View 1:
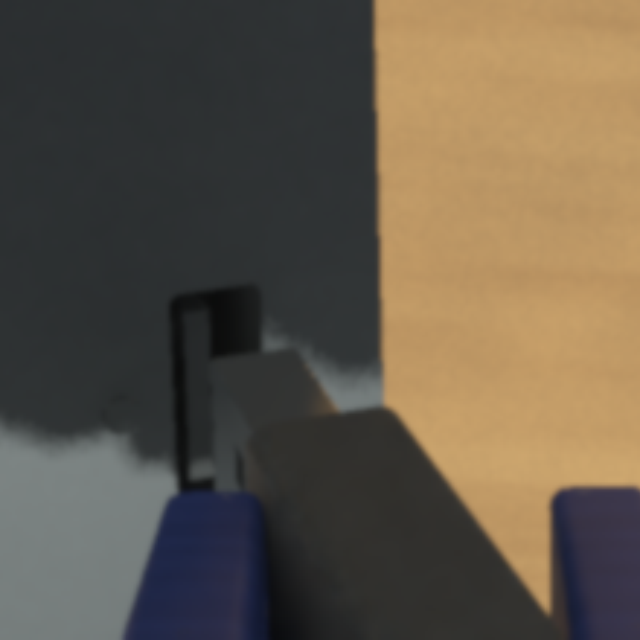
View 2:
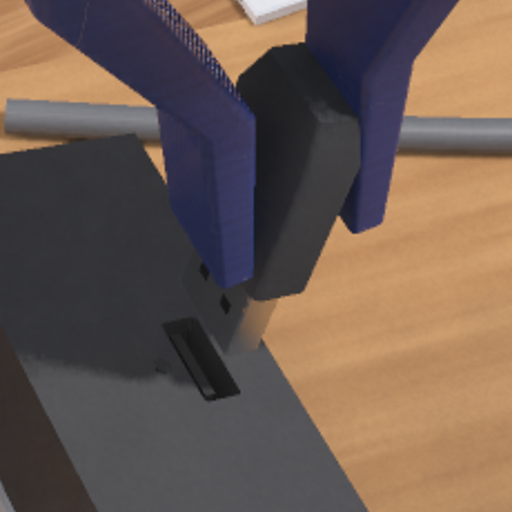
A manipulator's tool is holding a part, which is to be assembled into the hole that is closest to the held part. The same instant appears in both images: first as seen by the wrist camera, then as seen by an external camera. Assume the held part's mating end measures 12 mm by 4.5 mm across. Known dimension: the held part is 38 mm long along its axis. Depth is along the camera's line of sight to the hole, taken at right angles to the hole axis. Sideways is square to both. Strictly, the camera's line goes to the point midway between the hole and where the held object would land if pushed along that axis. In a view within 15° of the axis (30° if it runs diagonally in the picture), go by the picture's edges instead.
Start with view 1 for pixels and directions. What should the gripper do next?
It's lined up and straight, so slide it straight in.
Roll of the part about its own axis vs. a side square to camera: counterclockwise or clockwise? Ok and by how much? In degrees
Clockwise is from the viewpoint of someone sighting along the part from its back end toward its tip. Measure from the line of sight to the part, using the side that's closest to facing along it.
clockwise, 26 deg
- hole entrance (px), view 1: [219, 398]
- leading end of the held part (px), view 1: [257, 462]
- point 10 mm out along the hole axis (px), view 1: [268, 482]
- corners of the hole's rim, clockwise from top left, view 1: [168, 295], [260, 282], [268, 499], [177, 514]
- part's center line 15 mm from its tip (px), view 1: [344, 611]
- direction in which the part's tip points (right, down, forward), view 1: [-0.28, -0.19, 0.94]
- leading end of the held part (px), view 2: [218, 316]
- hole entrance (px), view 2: [200, 358]
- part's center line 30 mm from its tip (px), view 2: [292, 135]
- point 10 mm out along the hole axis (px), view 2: [223, 303]
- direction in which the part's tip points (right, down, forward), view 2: [-0.27, 0.73, 0.63]
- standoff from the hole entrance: 7.8 mm
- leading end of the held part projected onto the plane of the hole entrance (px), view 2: [200, 358]
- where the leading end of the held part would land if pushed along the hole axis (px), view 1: [219, 398]
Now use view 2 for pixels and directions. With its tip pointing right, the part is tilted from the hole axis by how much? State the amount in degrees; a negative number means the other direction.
0
